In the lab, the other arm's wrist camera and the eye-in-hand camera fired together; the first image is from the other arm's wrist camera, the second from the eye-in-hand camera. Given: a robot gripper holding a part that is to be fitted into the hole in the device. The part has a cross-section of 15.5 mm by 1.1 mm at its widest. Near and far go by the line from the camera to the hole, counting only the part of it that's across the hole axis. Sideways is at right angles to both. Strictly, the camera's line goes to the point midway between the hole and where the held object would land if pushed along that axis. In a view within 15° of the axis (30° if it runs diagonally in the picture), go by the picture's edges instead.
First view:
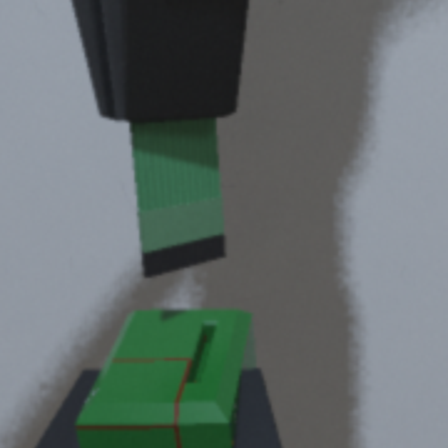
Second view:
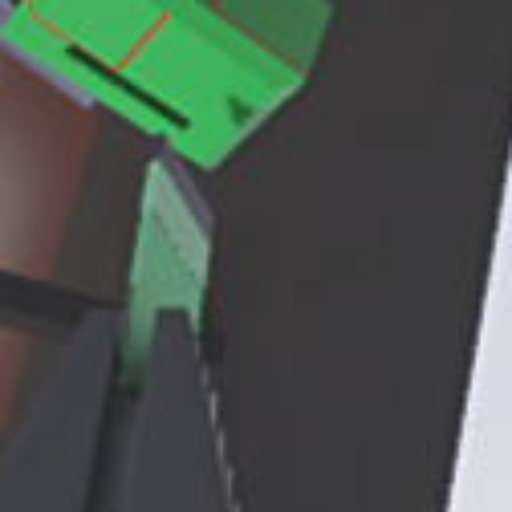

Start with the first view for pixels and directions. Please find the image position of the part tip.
[186, 266]
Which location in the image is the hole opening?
[201, 350]
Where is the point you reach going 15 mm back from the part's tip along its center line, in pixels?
[178, 171]
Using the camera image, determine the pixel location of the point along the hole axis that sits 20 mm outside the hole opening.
[187, 230]
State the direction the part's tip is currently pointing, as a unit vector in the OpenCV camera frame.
[0.01, 0.95, 0.30]
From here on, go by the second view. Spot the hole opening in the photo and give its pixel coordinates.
[129, 89]
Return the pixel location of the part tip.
[185, 177]
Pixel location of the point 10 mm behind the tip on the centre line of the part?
[174, 250]
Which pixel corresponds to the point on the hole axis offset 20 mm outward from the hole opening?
[65, 212]
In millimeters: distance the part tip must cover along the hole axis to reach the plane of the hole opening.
9.5 mm
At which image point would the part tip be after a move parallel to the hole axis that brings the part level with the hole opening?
[209, 121]
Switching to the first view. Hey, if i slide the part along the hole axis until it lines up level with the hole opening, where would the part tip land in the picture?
[192, 318]
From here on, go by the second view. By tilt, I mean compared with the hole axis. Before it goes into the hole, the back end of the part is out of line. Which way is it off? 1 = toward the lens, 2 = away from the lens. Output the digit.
2
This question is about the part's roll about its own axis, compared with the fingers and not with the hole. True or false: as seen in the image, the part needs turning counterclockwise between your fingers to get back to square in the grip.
False
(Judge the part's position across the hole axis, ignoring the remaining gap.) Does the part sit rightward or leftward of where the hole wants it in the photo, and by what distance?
Rightward, 9.8 mm
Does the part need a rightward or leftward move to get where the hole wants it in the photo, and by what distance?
Leftward, 9.8 mm
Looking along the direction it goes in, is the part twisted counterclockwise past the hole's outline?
No.
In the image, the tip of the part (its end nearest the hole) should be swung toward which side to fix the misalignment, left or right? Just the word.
right
